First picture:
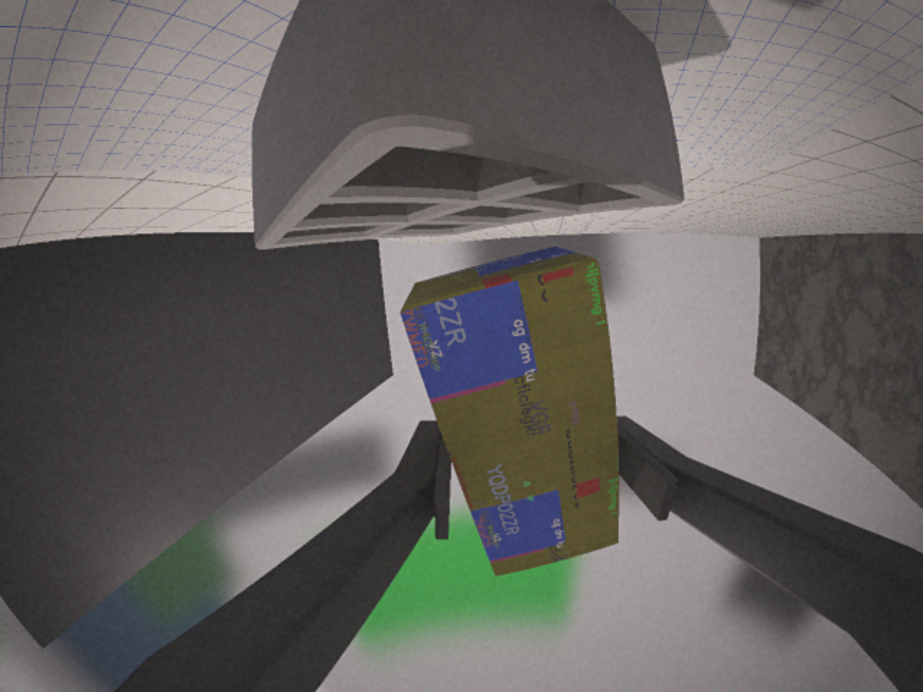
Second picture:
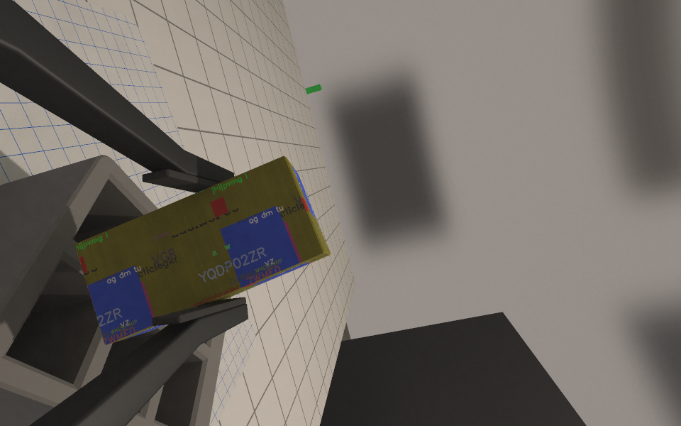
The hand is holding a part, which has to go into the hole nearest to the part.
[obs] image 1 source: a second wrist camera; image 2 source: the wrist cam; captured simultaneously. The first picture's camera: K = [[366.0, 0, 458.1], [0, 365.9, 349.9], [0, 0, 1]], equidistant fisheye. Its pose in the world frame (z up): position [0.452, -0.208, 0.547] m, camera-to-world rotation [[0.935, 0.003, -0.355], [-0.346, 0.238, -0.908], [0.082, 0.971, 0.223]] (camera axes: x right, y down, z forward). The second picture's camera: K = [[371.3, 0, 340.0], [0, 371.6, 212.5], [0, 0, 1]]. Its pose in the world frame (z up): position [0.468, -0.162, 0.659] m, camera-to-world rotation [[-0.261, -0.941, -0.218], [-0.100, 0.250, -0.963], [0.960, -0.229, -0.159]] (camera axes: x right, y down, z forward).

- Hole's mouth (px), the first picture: (451, 181)
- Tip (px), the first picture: (491, 270)
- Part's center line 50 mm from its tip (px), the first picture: (534, 459)
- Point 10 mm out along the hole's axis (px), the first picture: (455, 227)
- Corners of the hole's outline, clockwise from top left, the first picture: (339, 195), (402, 151), (562, 177), (478, 198)
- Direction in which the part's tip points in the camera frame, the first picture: [-0.26, -0.90, -0.34]
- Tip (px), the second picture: (113, 291)
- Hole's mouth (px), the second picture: (71, 319)
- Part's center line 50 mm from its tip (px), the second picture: (235, 239)
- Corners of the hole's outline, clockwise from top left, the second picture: (65, 258), (115, 294), (77, 383), (10, 353)
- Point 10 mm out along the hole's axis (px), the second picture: (93, 314)
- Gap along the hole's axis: 19.4 mm
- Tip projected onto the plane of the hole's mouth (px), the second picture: (70, 301)
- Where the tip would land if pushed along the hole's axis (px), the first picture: (483, 179)
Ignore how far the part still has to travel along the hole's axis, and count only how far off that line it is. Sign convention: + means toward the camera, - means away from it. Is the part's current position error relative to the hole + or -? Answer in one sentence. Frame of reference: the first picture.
The error is -.
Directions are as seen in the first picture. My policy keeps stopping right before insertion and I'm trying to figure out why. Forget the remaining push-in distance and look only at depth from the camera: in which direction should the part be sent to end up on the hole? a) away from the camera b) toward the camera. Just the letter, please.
b
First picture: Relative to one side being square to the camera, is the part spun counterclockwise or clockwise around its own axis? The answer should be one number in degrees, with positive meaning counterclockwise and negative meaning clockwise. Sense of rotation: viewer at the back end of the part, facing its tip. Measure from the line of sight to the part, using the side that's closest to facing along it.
-4
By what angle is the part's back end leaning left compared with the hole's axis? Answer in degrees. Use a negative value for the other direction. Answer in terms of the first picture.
-10
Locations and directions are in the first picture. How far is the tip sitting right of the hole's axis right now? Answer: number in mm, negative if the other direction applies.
6.8
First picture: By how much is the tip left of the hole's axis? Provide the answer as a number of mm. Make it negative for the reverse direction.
-6.8
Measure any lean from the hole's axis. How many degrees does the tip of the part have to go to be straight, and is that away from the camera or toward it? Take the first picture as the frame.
8°, away from the camera
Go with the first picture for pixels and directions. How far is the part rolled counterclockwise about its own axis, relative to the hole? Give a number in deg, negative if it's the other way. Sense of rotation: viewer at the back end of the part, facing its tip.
37
